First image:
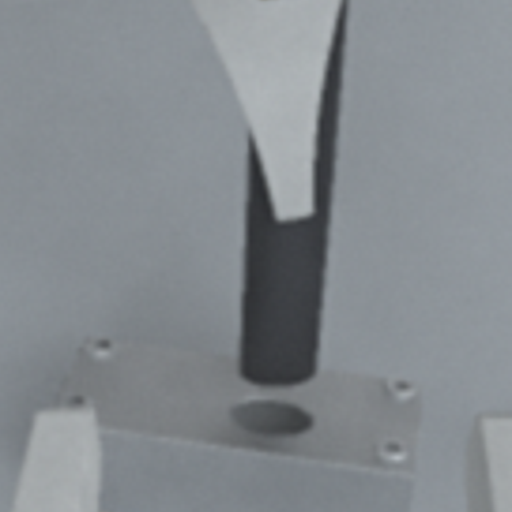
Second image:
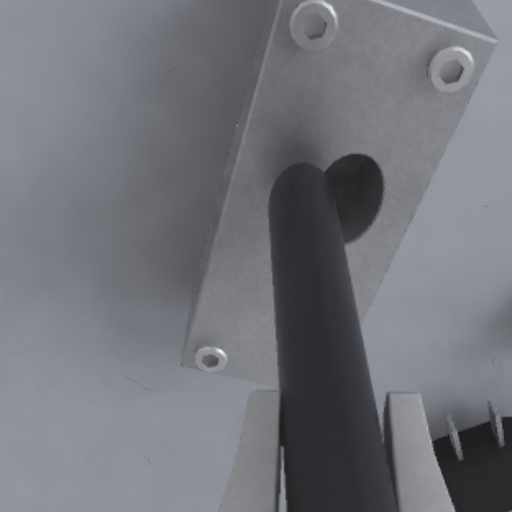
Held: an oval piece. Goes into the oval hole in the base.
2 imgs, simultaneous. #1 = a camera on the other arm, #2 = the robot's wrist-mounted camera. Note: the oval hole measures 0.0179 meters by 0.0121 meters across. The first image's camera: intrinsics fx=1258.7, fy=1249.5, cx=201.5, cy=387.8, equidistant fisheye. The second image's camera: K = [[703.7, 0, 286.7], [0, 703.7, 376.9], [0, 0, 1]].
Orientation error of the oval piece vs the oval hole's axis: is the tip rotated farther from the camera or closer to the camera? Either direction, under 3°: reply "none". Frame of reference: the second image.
none

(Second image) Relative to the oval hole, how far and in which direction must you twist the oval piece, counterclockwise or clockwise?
Twist it 18° clockwise.

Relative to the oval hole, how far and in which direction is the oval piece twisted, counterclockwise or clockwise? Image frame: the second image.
It's twisted 18° counterclockwise.
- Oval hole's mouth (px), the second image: [345, 202]
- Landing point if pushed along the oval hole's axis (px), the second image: [301, 191]
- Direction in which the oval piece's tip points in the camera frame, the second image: [-0.05, -0.69, 0.72]
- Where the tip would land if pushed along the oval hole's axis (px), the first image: [276, 394]

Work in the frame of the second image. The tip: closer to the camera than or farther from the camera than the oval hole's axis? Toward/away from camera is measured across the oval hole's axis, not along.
Closer

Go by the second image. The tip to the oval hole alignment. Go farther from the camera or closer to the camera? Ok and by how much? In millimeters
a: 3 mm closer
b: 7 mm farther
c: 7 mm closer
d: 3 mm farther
d
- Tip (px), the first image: [277, 372]
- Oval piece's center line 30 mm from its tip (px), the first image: [285, 255]
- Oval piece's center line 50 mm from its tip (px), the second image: [330, 436]

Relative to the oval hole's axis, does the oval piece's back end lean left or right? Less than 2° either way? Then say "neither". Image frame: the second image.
Right

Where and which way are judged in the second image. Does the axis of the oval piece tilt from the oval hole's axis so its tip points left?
Yes
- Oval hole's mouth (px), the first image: [271, 416]
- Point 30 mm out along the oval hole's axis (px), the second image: [358, 308]
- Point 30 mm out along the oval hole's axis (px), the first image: [279, 296]
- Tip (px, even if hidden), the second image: [301, 208]
